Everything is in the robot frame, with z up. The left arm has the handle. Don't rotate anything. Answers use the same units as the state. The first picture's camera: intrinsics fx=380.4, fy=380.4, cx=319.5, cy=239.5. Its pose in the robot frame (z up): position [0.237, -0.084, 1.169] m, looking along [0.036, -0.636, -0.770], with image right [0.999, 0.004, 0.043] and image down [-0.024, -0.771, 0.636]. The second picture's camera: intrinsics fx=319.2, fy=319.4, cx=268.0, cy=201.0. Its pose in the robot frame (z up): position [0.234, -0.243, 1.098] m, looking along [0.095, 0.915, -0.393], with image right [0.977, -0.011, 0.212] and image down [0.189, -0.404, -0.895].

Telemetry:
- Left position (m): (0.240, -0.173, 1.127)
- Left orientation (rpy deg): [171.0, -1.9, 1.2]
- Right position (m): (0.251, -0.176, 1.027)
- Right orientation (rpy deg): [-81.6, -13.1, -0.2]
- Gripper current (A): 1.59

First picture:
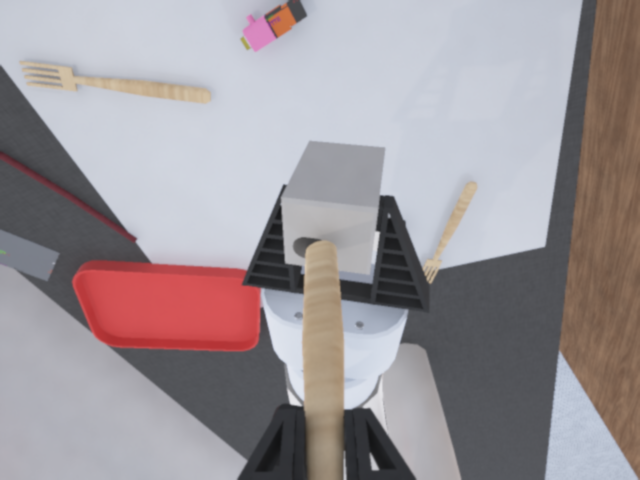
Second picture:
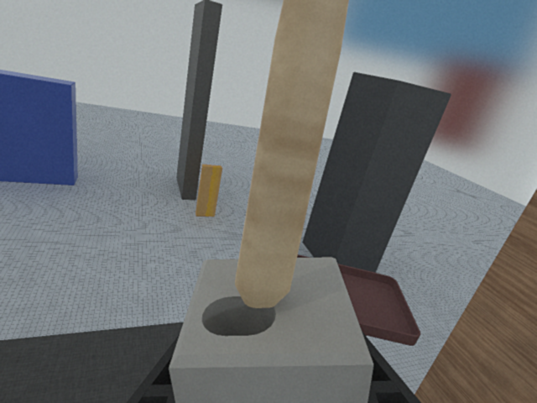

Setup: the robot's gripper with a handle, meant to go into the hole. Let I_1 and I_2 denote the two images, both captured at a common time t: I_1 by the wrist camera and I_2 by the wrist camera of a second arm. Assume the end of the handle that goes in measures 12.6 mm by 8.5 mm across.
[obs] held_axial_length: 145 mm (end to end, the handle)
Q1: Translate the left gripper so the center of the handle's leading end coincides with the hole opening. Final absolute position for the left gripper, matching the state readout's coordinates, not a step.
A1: (0.236, -0.176, 1.125)
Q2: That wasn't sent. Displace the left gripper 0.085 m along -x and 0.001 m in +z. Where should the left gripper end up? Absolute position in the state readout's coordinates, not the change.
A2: (0.155, -0.173, 1.128)
